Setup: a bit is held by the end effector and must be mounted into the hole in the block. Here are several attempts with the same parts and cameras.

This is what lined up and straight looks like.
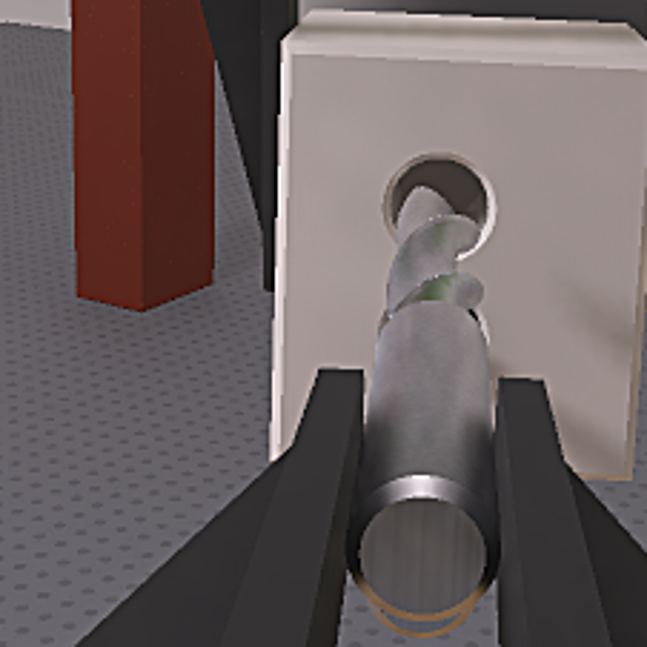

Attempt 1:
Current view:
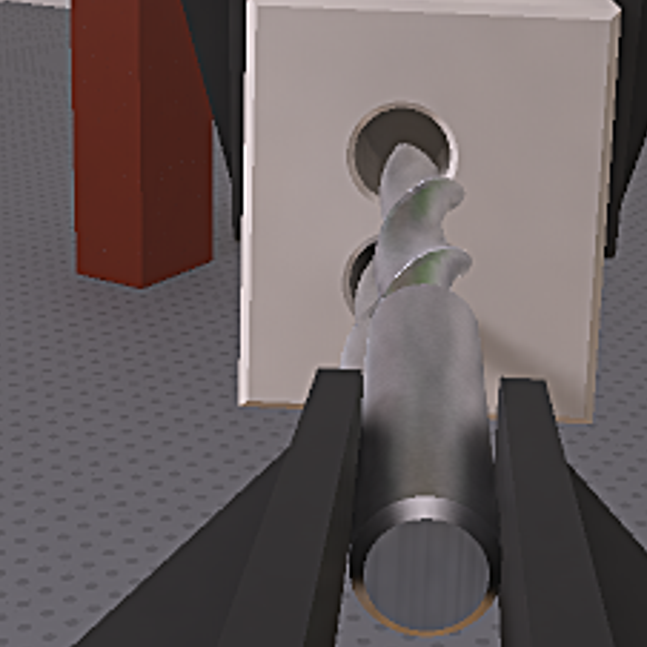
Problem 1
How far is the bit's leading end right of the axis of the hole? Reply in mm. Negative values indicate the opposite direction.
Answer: +3
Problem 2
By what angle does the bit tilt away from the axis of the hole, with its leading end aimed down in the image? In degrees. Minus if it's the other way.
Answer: -3
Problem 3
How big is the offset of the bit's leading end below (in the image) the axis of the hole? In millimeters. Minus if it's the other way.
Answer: 0
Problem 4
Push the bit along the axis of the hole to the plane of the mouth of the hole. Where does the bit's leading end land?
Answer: [423, 157]
